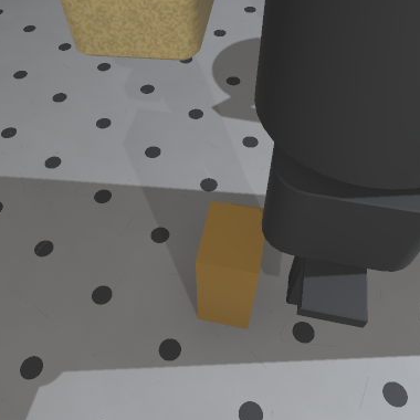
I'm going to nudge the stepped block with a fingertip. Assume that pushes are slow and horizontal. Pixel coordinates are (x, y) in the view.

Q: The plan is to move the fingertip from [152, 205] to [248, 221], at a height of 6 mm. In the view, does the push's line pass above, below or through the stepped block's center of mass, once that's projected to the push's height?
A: Above it

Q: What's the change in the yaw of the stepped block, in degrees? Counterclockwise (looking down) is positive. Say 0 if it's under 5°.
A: -26
